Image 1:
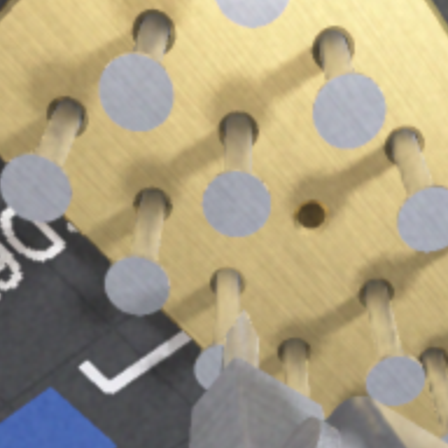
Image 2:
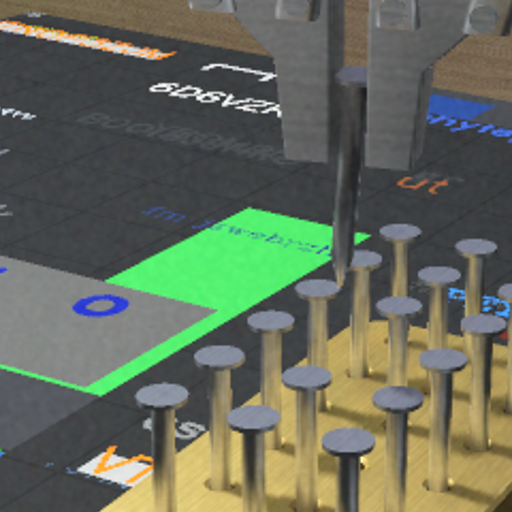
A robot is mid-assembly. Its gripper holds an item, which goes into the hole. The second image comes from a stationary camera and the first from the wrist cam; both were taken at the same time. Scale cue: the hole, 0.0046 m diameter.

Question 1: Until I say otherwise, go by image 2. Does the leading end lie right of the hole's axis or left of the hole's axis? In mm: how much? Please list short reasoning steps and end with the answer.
Leading end at (339, 287), hole at (353, 463)
Gap along the axis ≈ 42.8 mm
Pushed straight in, it lands at (337, 496)
Its miss has a component of 15.8 px left
Scale that way ≈ 5.26 px/mm
Offset = 15.8 / 5.26 = 3.0 mm
So: Left, 3.0 mm
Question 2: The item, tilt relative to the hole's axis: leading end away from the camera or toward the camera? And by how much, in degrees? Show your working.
If it were straight, the item would be seen about 67° from end-on
It's seen about 66° from end-on
Its rear end leans 67 - 66 = 1° toward the camera, so its leading end points away from the camera
So: Away, 1 degree
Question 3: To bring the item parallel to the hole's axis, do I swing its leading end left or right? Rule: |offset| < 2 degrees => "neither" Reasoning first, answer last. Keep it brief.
Leading end at (339, 287)
30 mm back along its center line: (352, 130)
If it were straight, that would be at (341, 128)
The difference has a component of 11.1 px right
At about 5.79 px/mm, that's 11.1 / 5.79 = 1.9 mm
Its rear end leans asin(1.9 / 30) = 4° that way, so its leading end points left
So: Right
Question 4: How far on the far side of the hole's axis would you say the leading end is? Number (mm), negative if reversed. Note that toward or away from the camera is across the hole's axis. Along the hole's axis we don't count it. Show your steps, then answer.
Image 2: leading end at (339, 287), hole at (353, 463)
Image 1: leading end at (244, 312), hole at (311, 218)
Let g be the gap along the axis, d the offset away from image 2's camera, and s the offset to the right in image 2
s ≈ -3.0 mm
In image 2 it looks 31.5 mm out along the axis: 0.88 g + 0.47 d = 31.5
In image 1 it looks -9.6 mm across the axis (right is positive): 0.86 d - 0.51 s = -9.6
Solving: g = 42.7 mm, d = -12.9 mm
So: -12.9
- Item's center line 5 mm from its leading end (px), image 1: (242, 335)
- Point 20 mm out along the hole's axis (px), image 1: (319, 277)
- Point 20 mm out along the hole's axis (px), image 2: (354, 370)
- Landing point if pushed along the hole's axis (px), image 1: (244, 173)
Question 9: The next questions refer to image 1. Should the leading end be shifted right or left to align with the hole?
Right
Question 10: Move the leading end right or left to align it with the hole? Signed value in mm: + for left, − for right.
-10.3
